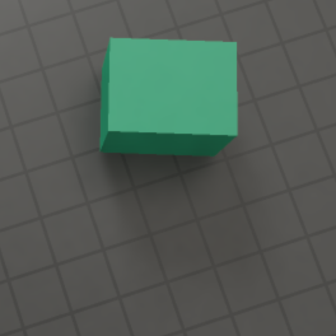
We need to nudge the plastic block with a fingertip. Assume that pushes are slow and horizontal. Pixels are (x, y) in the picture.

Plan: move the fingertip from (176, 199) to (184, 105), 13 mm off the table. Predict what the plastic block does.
It slides, and turns counterclockwise by about 20° (seen from above).
